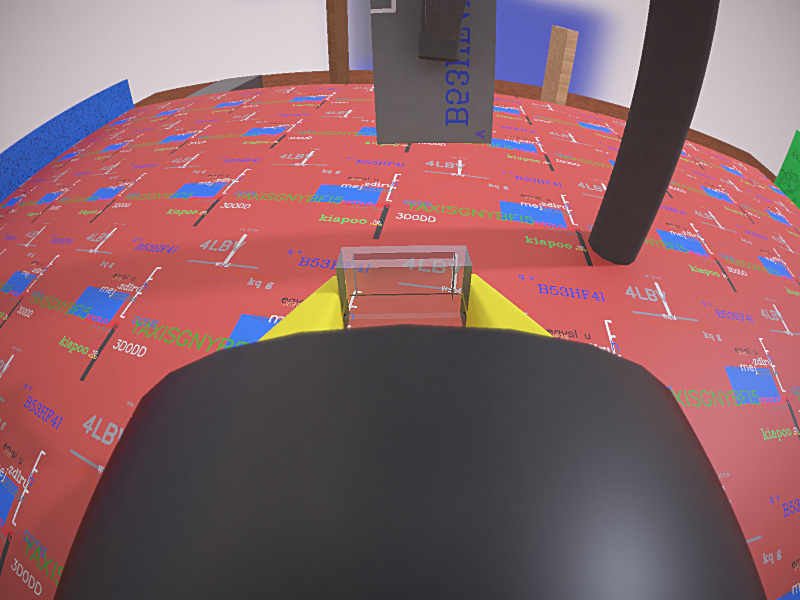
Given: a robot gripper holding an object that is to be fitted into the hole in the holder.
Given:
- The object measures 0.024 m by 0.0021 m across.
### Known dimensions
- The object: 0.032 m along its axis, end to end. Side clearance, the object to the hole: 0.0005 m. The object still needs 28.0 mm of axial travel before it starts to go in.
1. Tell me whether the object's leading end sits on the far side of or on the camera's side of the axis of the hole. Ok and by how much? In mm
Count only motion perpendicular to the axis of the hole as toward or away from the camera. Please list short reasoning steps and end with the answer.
Leading end at [434, 142], hole at [403, 255]
Gap along the axis ≈ 28.0 mm
Pushed straight in, it lands at [431, 256]
Its miss has a component of 0.2 px towards the camera
Scale that way ≈ 2.06 px/mm
Offset = 0.2 / 2.06 = 0.1 mm
Answer: 0.1 mm to the camera's side

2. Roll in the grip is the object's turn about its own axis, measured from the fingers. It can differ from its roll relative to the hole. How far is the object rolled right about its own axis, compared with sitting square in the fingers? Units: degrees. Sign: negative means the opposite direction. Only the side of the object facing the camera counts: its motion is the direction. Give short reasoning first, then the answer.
Across its leading end, its midline runs from [377, 143] to [490, 142]
Square in the fingers, that would run from [377, 143] to [490, 142]
So it's rolled about 0°
Answer: 0

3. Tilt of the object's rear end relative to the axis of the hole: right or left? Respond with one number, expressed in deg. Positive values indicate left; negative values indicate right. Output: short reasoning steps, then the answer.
Leading end at [434, 142]
10 mm back along its center line: [434, 95]
If it were straight, that would be at [435, 95]
The difference has a component of 0.5 px left
At about 4.97 px/mm, that's 0.5 / 4.97 = 0.1 mm
Its rear end leans asin(0.1 / 10) = 1° that way, so its leading end points right
Answer: 1

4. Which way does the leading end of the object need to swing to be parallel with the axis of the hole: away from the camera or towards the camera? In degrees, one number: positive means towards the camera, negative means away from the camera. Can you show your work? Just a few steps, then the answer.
Leading end at [434, 142]
10 mm back along its center line: [434, 95]
If it were straight, that would be at [435, 95]
The difference has a component of 0.1 px towards the camera
At about 0.47 px/mm, that's 0.1 / 0.47 = 0.2 mm
Its rear end leans asin(0.2 / 10) = 1° that way, so its leading end points away from the camera
Answer: 1

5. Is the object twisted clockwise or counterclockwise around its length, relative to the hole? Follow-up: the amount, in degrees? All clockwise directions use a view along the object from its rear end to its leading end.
1° counterclockwise
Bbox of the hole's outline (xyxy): [352, 252, 455, 260]
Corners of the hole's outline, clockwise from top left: [353, 253], [454, 252], [455, 258], [352, 260]
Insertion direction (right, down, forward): [0.02, 0.81, 0.59]
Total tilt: 1°
